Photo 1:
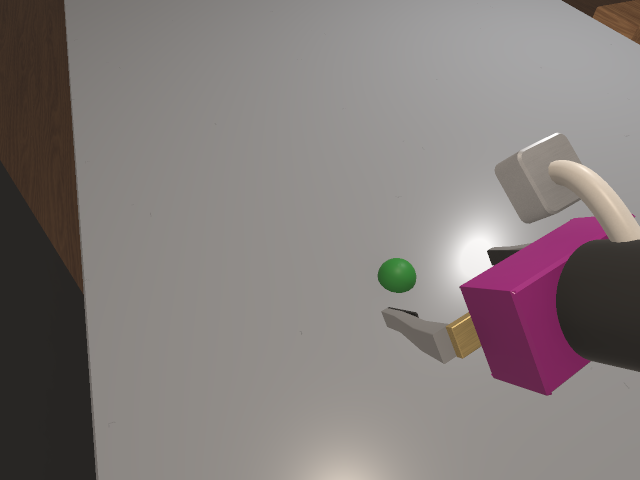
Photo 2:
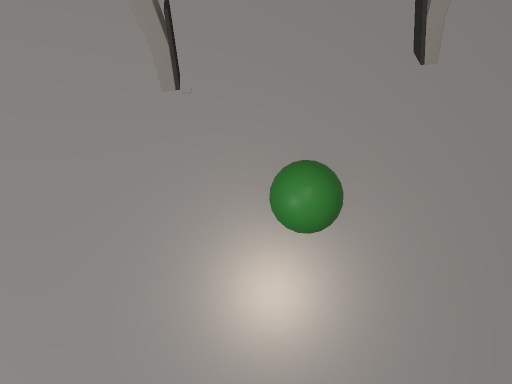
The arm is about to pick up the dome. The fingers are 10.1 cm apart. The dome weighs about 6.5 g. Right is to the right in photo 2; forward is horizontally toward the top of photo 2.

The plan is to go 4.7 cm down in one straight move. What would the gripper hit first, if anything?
The table
